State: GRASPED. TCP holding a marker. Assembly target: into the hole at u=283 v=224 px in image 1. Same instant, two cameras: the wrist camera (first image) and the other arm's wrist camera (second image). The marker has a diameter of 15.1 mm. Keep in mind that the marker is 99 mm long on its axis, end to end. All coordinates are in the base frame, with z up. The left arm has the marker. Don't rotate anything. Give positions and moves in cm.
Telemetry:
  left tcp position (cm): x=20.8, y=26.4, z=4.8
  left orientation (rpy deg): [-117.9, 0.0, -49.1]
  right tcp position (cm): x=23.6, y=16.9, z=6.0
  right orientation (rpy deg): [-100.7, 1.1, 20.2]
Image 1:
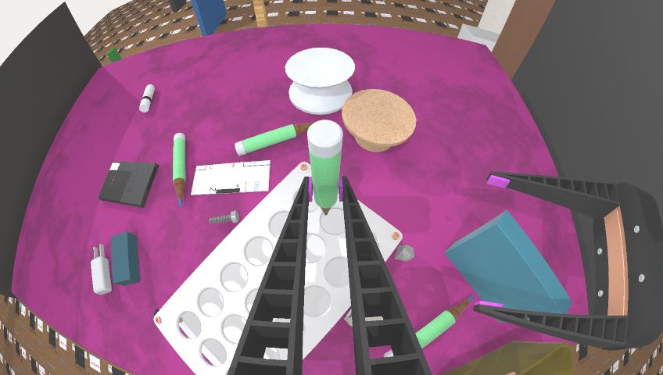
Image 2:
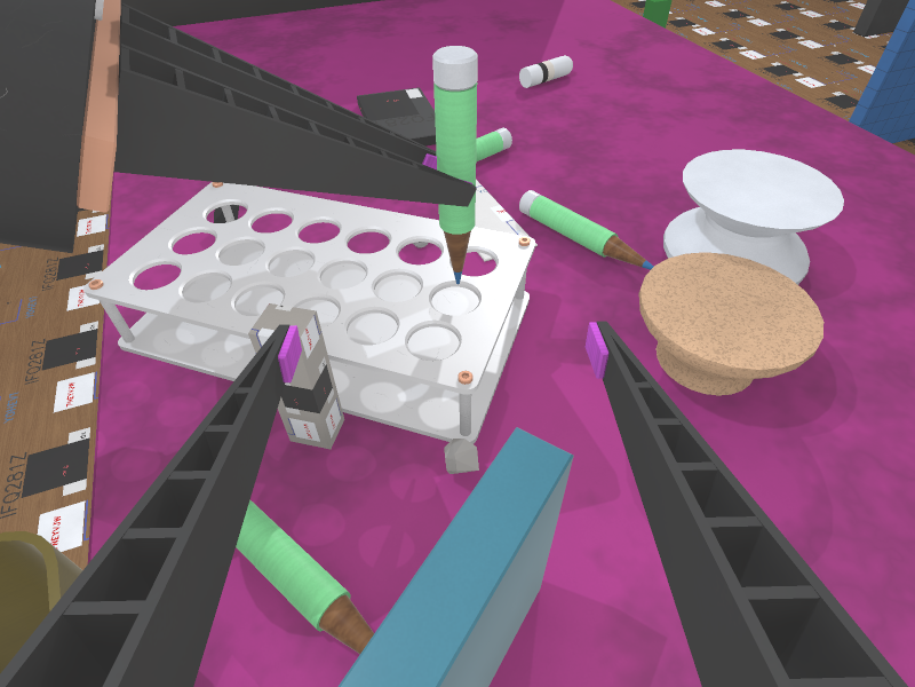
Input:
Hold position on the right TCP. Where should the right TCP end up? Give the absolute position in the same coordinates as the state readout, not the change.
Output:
x=23.6, y=16.9, z=6.0
